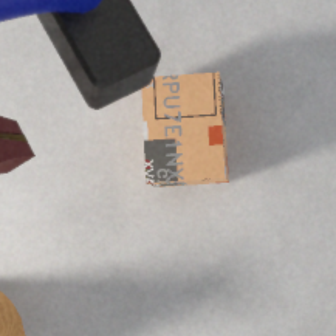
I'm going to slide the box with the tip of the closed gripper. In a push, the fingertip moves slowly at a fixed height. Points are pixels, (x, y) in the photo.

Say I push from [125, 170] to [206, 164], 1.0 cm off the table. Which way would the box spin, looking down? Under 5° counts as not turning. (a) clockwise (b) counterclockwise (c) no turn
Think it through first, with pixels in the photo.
In the photo, it goes mostly right.
The center of mass is at [186, 131].
The push's line passes below the center of mass.
Pushing right, below the center of mass, turns it counterclockwise.
Answer: b
